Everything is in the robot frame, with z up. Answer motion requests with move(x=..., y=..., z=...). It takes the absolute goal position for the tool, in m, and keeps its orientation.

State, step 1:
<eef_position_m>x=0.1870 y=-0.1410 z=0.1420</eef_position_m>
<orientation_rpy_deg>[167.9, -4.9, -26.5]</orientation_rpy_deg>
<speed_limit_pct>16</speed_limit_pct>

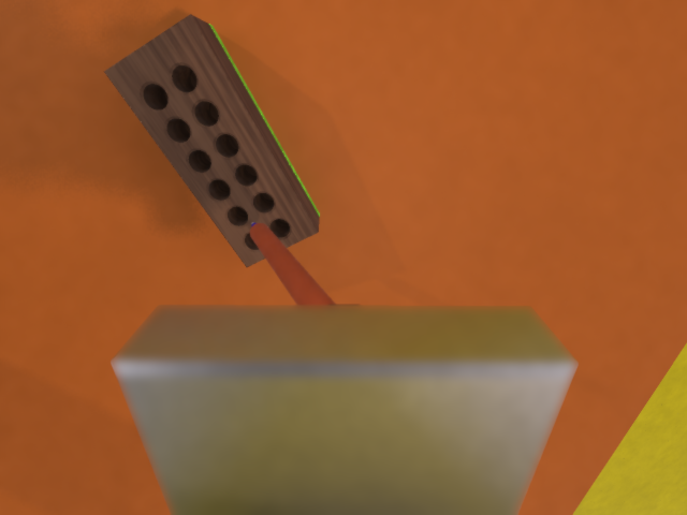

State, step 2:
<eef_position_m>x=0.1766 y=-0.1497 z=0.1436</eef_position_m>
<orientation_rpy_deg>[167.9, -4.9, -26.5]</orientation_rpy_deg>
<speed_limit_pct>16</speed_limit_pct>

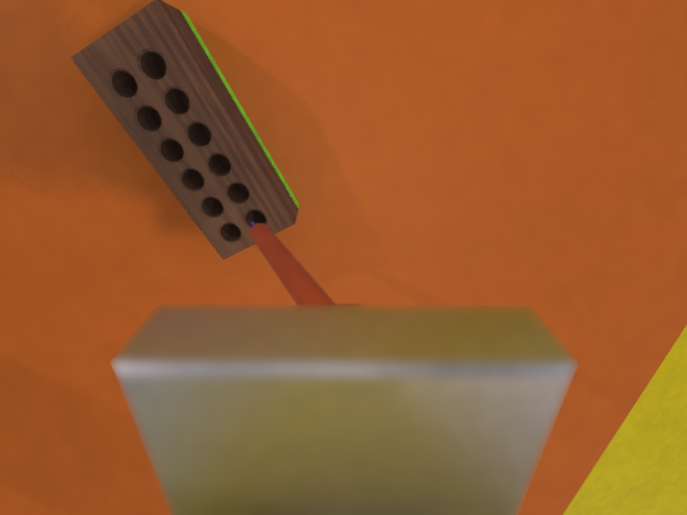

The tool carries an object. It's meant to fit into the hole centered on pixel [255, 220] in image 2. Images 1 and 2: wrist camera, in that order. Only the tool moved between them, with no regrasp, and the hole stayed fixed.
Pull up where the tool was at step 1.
x=0.1870 y=-0.1410 z=0.1420
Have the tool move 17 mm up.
move(x=0.1766, y=-0.1497, z=0.1606)
